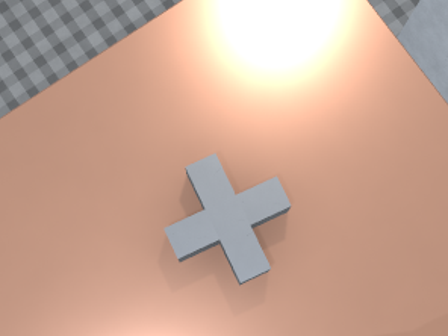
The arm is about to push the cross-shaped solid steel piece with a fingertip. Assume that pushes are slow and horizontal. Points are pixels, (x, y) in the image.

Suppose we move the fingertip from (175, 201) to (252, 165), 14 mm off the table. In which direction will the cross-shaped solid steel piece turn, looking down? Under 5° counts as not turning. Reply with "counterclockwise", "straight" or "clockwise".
clockwise
